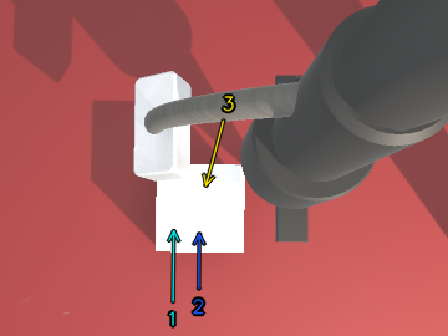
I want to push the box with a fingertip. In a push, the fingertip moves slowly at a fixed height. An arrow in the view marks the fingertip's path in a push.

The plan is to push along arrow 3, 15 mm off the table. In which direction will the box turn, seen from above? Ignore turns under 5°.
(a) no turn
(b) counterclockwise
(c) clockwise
a
